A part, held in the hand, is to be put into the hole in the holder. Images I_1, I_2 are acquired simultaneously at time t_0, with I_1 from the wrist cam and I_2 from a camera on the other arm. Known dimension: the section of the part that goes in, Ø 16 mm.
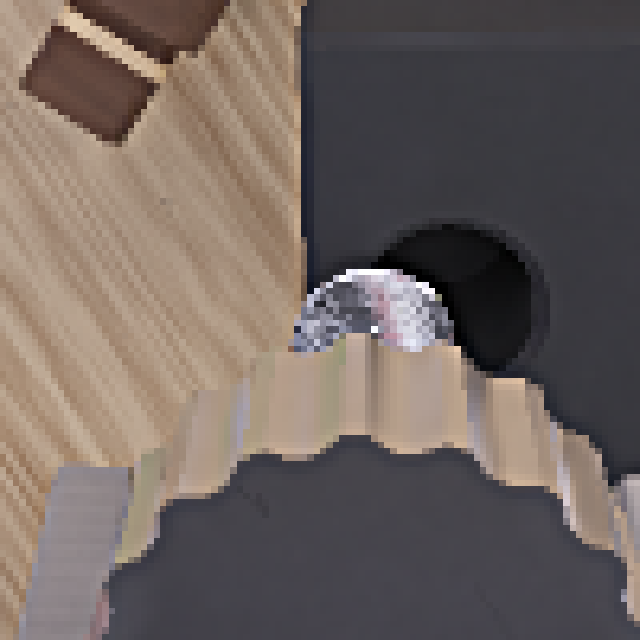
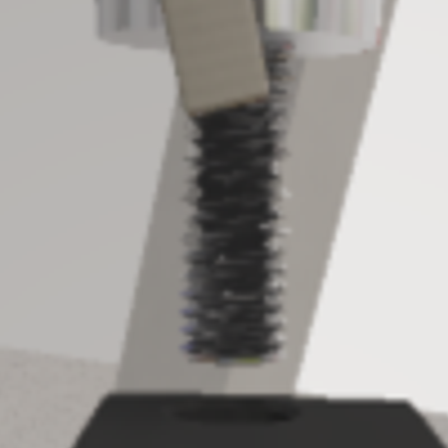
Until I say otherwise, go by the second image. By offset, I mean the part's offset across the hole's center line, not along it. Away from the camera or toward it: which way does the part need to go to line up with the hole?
toward
